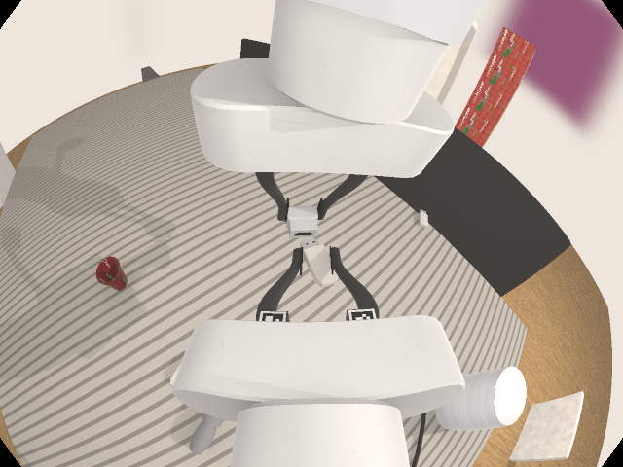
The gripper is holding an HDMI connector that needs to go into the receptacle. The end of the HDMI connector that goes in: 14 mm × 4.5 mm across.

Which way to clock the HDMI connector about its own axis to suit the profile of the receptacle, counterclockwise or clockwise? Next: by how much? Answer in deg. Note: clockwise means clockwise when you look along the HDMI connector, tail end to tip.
Hard to tell from this view: somewhere between 13° clockwise and 15° counterclockwise. I'd look again from closer, or from another side.

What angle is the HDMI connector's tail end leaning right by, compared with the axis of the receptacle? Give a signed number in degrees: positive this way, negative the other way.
16

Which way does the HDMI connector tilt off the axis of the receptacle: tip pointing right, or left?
left

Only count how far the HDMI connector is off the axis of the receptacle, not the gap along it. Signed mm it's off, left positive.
-2.7 mm

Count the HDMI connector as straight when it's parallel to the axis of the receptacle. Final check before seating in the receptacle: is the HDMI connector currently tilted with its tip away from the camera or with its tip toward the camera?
It is tilted with its tip 4° away from the camera.

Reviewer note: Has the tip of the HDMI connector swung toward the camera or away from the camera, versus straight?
The tip has swung 4° away from the camera.

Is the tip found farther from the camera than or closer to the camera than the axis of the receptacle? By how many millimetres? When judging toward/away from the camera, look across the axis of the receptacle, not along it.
1.9 mm farther
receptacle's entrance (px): (303, 233)
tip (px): (308, 240)
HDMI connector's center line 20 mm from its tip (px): (318, 260)
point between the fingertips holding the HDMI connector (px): (316, 249)
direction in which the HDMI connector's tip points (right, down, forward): [-0.40, -0.75, 0.52]
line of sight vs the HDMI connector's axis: 60°
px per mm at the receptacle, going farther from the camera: 0.6
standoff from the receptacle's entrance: 5.8 mm
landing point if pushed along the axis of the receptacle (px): (307, 234)
